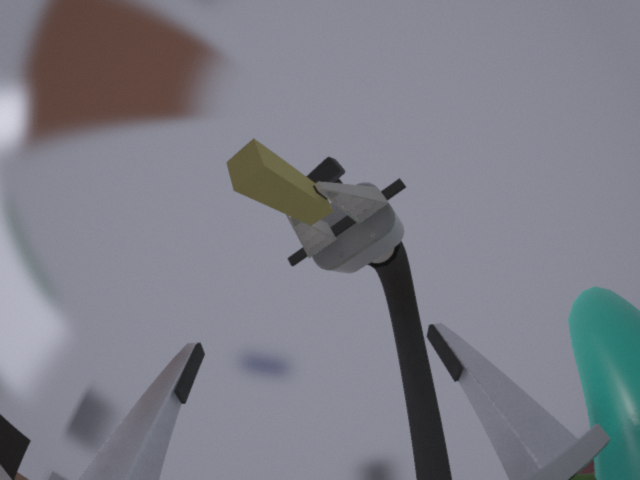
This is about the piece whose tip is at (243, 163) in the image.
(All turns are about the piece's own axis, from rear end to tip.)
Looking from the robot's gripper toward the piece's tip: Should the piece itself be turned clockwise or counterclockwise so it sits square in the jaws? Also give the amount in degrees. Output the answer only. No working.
Clockwise, 4 deg
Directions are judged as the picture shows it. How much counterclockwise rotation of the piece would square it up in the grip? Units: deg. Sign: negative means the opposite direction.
4
